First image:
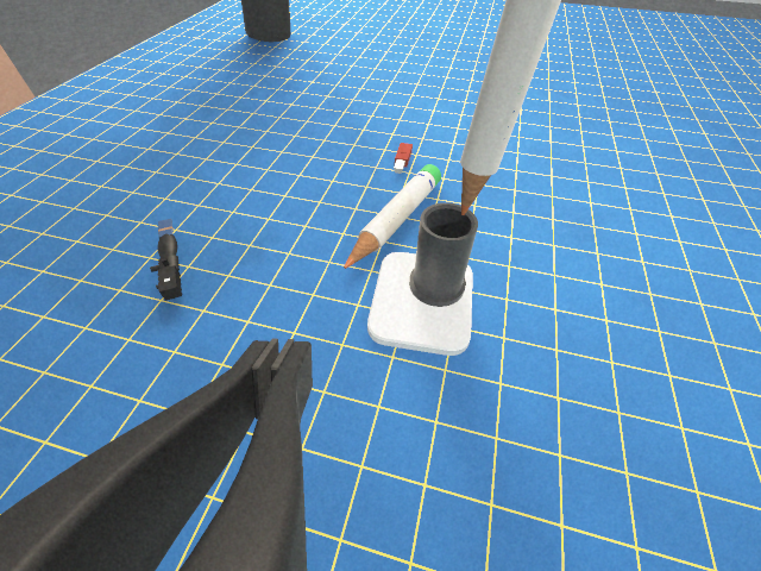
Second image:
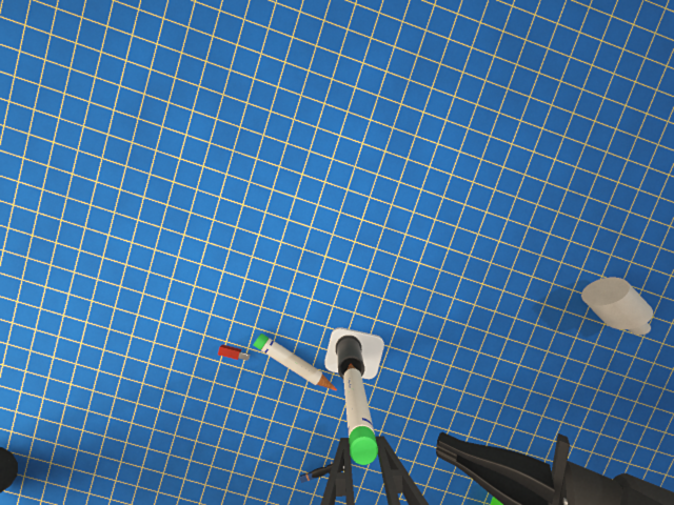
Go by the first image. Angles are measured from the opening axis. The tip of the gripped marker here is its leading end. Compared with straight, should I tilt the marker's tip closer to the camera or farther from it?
Farther from the camera.

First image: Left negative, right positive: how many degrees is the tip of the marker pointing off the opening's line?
-5°

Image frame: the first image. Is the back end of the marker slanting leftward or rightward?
It slants rightward.

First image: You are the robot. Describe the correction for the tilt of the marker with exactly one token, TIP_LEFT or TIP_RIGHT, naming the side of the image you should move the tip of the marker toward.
TIP_RIGHT

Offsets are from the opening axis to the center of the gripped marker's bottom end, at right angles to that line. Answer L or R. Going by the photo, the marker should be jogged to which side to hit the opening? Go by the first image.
L

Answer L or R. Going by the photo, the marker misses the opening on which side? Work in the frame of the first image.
R

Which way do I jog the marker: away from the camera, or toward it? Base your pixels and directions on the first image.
toward
